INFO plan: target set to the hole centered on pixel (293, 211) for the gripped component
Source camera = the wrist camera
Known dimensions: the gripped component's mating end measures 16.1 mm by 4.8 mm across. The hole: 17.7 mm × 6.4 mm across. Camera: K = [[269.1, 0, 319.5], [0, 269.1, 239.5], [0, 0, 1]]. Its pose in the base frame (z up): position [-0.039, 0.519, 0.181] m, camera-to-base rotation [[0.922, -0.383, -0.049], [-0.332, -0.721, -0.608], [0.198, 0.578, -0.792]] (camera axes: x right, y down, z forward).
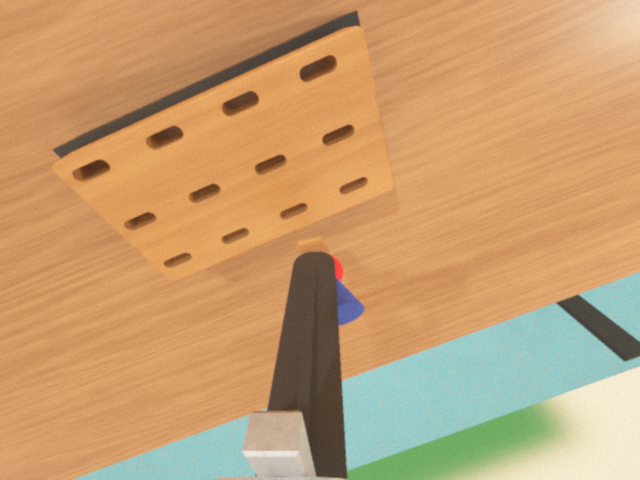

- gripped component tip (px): (309, 241)
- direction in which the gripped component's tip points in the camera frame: [-0.29, -0.53, 0.80]
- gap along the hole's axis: 10.0 mm
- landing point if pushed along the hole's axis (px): (306, 232)

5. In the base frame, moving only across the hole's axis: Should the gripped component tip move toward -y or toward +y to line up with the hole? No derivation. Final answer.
+y

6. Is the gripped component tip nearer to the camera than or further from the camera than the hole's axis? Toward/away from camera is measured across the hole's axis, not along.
further

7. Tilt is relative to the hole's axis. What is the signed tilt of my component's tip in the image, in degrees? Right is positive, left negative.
-6.0°

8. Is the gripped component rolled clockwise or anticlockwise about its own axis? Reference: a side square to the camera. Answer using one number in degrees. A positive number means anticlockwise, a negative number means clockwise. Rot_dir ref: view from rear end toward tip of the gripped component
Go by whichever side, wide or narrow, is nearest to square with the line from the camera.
-16.2

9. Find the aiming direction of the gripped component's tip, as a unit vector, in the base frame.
[-0.11, 0.00, -0.99]

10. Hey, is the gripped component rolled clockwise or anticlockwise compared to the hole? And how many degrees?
16.6° clockwise

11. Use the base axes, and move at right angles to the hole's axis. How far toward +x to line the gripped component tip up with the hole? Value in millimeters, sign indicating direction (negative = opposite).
-1.3

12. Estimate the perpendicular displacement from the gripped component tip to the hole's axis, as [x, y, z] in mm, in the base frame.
[-1.3, 17.6, 0.0]
